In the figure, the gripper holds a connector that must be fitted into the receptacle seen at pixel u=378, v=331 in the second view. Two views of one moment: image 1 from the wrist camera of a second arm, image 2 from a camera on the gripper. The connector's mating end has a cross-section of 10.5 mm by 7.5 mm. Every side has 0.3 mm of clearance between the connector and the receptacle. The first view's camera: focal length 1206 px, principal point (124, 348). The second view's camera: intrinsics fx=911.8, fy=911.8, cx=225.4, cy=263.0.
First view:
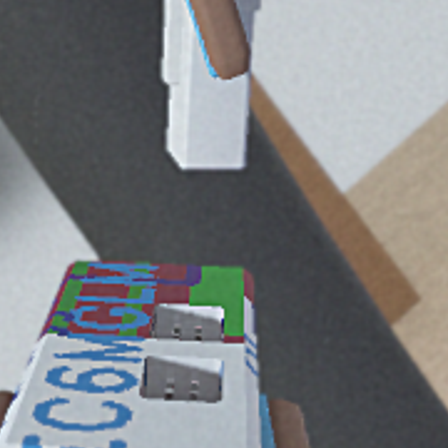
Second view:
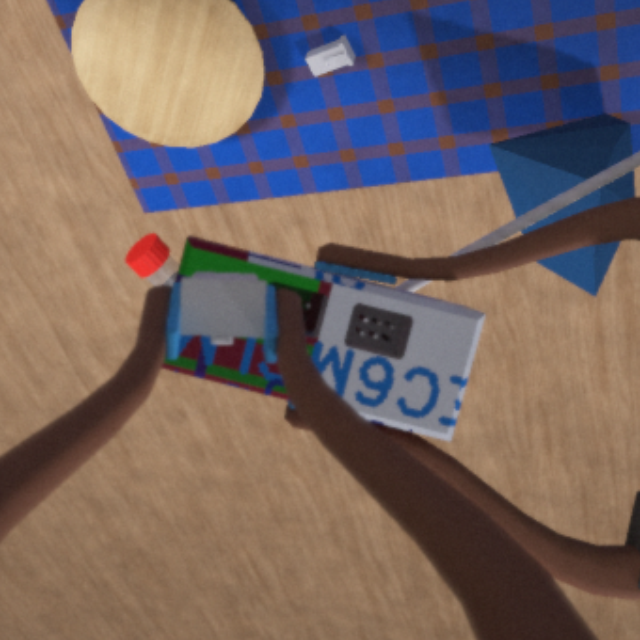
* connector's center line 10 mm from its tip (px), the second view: (223, 301)
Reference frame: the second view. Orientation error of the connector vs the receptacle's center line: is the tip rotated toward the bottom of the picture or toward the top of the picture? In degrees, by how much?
0°
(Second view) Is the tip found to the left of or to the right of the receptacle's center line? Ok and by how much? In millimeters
left, 27.7 mm
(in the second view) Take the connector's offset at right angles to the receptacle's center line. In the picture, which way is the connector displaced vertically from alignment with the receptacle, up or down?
Up
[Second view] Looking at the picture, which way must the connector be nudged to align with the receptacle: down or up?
Down
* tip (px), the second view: (224, 295)
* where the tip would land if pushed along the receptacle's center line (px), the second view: (225, 287)
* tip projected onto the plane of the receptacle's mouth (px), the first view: (198, 285)
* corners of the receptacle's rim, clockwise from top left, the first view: (145, 354), (223, 359), (222, 403), (137, 398)
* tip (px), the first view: (205, 159)
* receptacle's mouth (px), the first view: (182, 378)
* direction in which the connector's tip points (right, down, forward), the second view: [0.01, -0.05, 1.00]
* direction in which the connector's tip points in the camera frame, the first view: [-0.03, 0.93, 0.37]
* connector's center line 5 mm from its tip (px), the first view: (207, 117)
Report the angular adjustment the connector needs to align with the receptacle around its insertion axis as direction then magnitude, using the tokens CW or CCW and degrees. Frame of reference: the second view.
CW 12
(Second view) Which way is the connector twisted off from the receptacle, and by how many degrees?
Counterclockwise, 12°
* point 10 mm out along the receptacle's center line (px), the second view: (388, 339)
